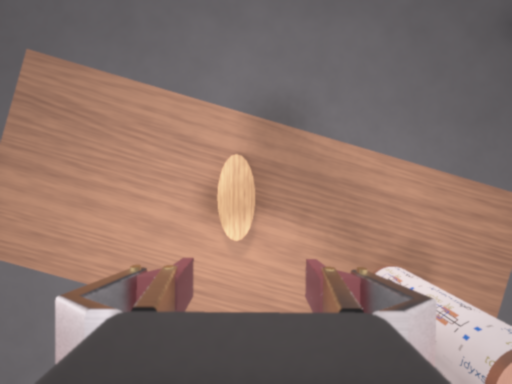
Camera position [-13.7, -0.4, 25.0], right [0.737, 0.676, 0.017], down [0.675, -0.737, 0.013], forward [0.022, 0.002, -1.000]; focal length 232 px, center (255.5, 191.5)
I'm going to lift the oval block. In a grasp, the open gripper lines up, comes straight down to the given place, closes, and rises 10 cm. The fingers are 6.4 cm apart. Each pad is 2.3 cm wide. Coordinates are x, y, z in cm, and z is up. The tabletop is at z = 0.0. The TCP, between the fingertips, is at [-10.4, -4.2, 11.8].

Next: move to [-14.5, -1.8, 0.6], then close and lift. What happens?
It's held firmly, and lifts cleanly.
